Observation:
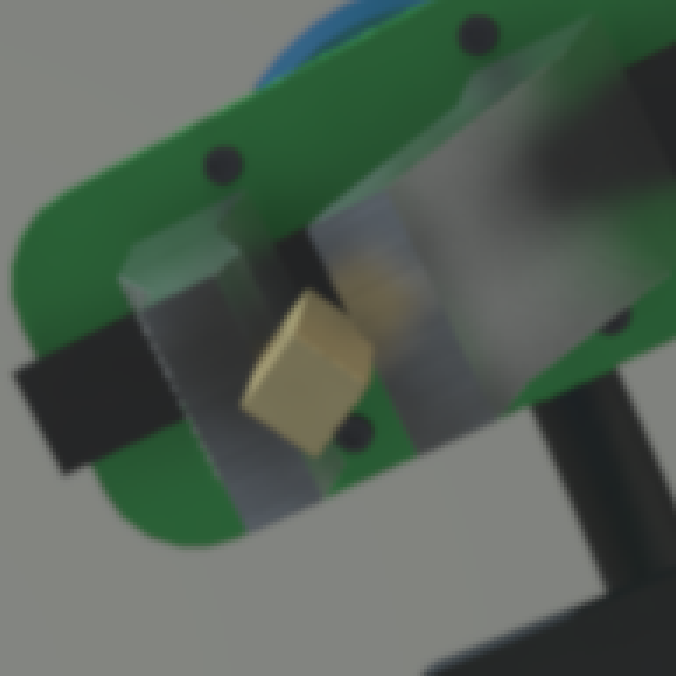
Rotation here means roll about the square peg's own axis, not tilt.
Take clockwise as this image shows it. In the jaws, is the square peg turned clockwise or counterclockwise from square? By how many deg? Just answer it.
29 degrees counterclockwise
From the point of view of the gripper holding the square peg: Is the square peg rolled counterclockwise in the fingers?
No
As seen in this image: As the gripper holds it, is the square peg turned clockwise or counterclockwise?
Counterclockwise
